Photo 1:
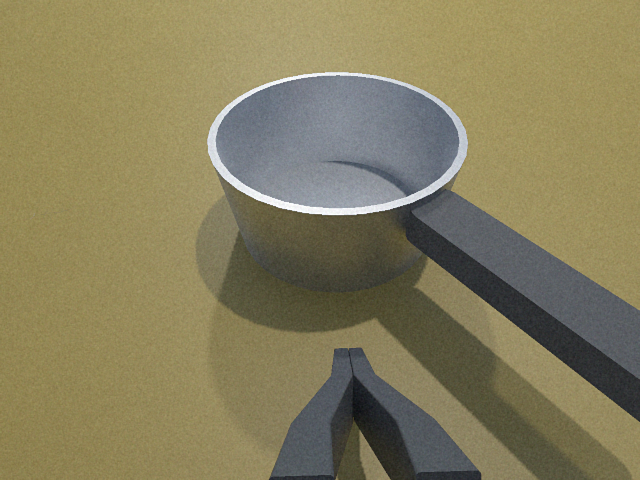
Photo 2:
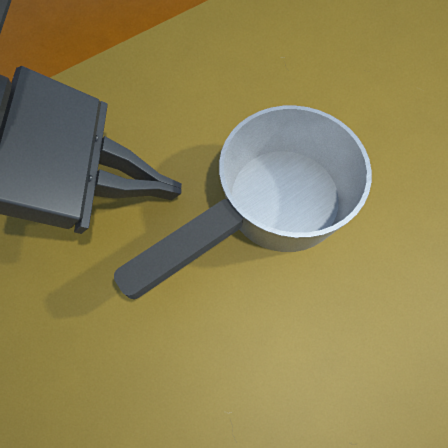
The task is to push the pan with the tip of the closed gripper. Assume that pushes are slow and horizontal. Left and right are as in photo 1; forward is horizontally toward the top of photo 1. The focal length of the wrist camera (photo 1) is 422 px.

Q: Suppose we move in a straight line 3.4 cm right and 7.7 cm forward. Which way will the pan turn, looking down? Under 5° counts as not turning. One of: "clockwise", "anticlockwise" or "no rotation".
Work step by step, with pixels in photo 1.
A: The push goes from (348, 369) to (409, 222).
In photo 1, it goes mostly up.
The center of mass is at (344, 193). Projected to the push's height, it's at (344, 206).
The push's line passes right of the center of mass.
Pushing up, right of the center of mass, turns it counterclockwise.
Answer: anticlockwise
